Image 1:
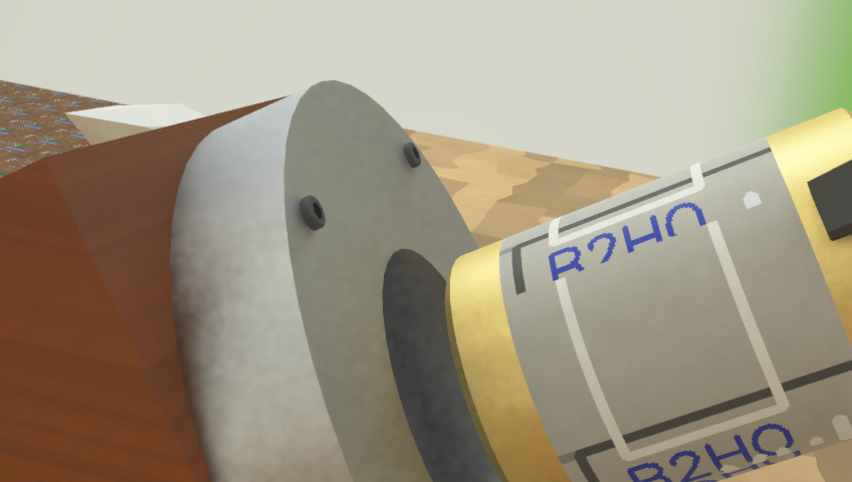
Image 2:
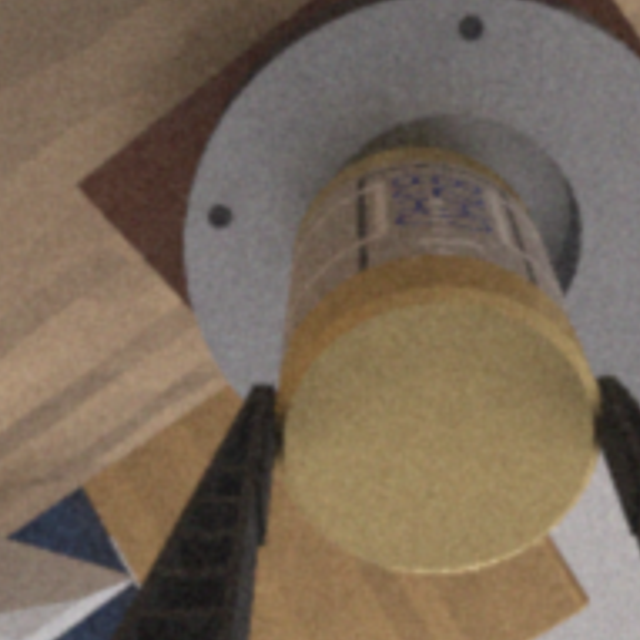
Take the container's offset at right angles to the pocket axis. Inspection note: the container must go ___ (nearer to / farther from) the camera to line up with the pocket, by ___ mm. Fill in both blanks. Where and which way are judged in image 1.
Nearer to, 8.2 mm
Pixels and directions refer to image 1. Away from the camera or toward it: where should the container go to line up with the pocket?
Toward it
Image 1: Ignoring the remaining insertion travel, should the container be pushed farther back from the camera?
No.
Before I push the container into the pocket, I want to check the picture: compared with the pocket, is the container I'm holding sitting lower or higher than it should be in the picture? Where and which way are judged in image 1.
lower
